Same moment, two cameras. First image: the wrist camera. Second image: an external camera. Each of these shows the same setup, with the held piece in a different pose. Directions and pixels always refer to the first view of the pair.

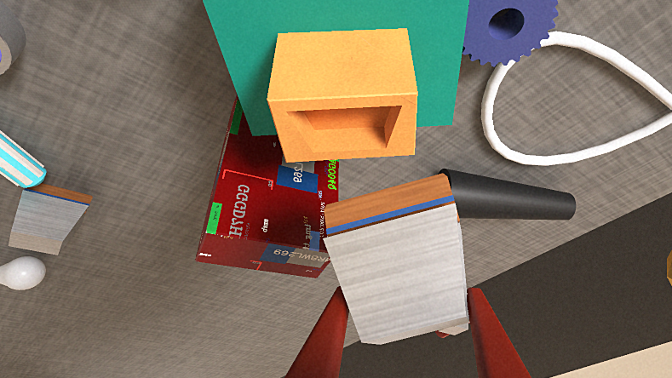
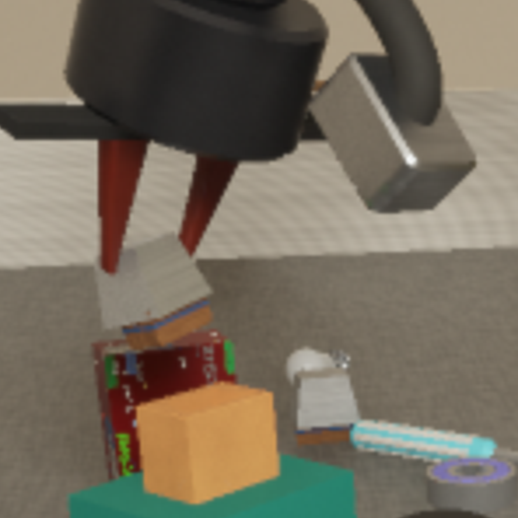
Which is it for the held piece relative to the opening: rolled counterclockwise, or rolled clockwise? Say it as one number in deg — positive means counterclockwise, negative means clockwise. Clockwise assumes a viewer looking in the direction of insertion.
13.2
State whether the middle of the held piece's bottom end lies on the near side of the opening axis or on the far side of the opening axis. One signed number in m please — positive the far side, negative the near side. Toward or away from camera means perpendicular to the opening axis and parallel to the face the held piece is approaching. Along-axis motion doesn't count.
0.0020
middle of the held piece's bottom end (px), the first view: [391, 199]

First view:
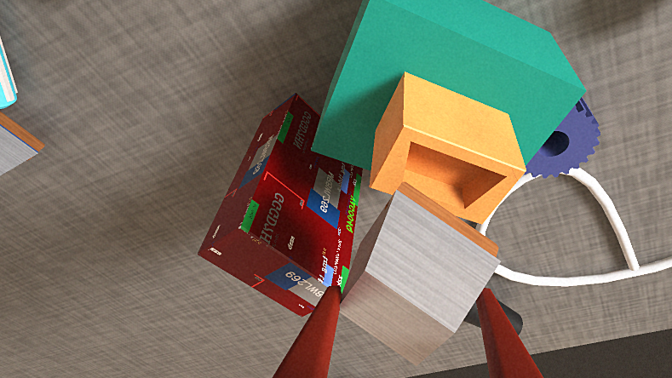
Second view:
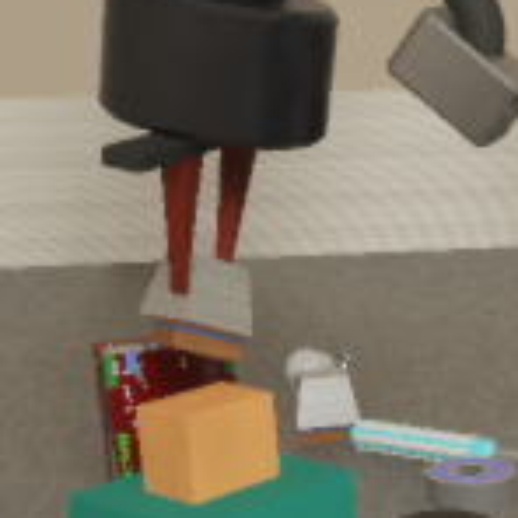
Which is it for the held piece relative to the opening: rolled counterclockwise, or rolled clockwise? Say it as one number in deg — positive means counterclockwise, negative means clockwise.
-2.3
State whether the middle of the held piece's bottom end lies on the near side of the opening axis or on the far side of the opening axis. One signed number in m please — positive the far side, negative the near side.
0.0043
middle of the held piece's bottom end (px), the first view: [436, 229]

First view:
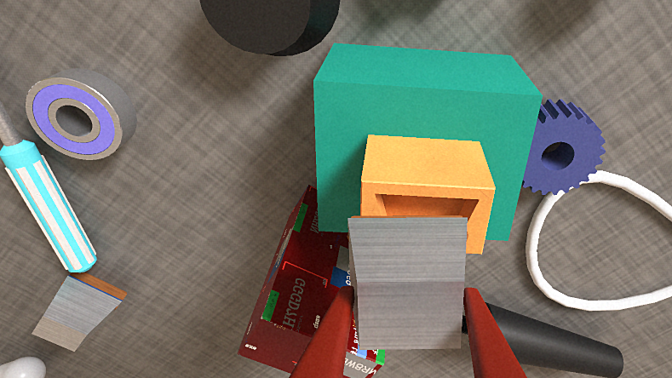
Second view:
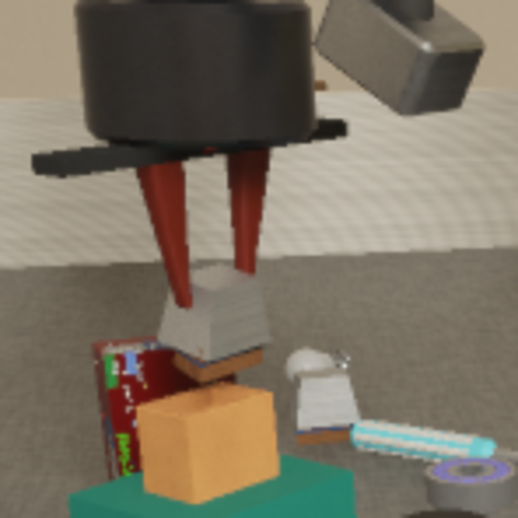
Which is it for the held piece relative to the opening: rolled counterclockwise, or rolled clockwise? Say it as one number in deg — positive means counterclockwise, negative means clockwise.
3.6
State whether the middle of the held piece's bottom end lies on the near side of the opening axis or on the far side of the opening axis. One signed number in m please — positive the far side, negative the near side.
-0.0007
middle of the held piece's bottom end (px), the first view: [406, 240]

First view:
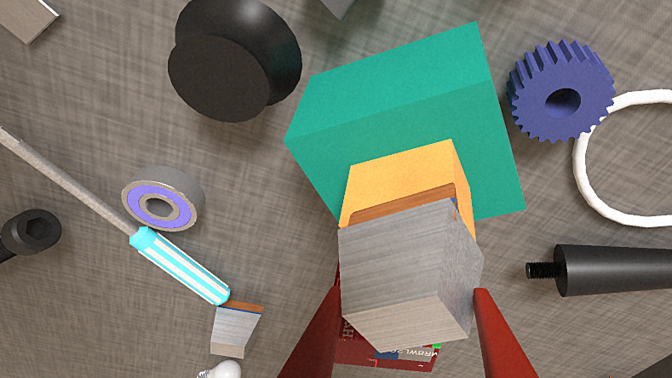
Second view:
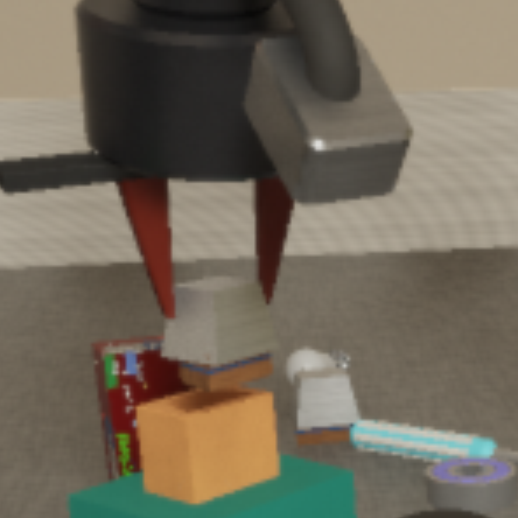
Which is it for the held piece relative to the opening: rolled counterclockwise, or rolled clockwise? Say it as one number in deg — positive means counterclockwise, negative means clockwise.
5.7
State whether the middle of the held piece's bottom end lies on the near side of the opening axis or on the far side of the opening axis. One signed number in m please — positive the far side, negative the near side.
-0.0232
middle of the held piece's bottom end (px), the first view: [414, 216]

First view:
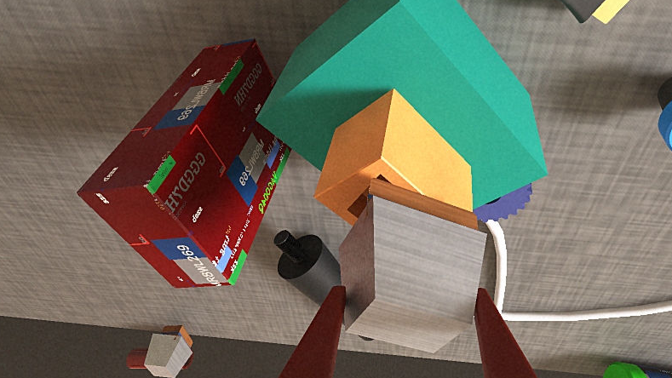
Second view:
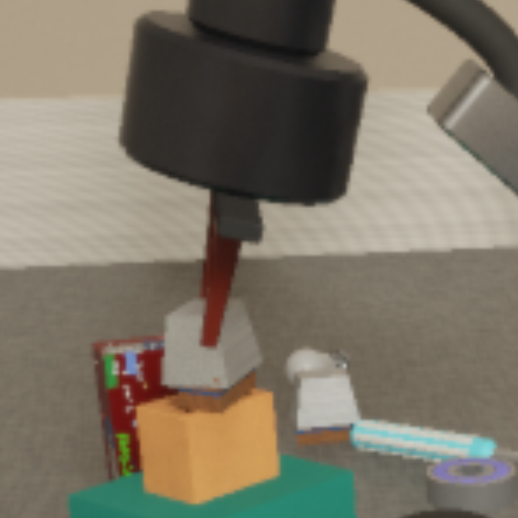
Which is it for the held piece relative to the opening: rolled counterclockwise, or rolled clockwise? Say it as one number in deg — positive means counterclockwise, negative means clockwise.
23.8
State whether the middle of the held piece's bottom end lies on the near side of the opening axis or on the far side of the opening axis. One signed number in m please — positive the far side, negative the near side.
-0.0044
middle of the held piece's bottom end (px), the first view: [411, 212]
